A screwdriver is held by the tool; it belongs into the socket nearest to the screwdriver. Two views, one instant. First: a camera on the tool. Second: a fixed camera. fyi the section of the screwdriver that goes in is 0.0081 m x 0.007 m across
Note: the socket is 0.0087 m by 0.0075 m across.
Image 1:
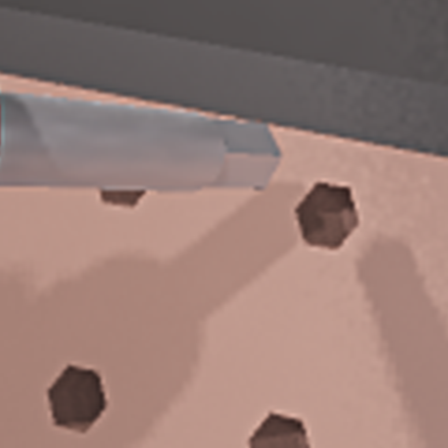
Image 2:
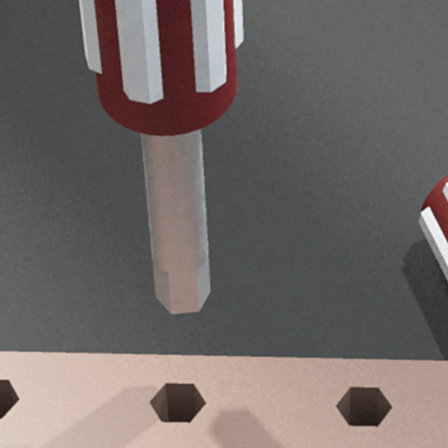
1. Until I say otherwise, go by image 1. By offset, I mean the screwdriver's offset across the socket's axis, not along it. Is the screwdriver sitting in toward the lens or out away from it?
in
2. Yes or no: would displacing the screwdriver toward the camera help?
No
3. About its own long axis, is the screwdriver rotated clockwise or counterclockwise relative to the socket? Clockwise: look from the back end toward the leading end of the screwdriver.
counterclockwise
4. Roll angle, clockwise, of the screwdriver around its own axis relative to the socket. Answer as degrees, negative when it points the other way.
-10
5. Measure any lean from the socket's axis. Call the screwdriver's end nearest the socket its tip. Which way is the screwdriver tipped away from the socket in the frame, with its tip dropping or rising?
rising
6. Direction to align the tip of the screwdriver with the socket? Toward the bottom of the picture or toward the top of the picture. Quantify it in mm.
5.7 mm down
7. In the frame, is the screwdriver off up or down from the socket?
up
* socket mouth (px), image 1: [327, 216]
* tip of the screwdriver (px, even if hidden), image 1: [252, 156]
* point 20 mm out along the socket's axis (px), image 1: [218, 207]
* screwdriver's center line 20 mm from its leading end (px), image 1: [119, 146]
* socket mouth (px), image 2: [177, 402]
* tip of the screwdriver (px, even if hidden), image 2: [183, 296]
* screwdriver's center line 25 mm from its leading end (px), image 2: [174, 182]
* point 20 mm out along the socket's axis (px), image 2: [171, 316]
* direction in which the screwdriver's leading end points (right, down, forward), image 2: [-0.03, 0.69, 0.73]
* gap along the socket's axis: 17.8 mm
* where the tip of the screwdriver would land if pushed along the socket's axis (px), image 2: [188, 372]
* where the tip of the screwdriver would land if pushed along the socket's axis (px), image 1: [346, 169]
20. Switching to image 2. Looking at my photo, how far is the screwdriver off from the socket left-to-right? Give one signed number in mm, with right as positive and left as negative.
+2.0 mm
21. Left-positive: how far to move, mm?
2.0 mm
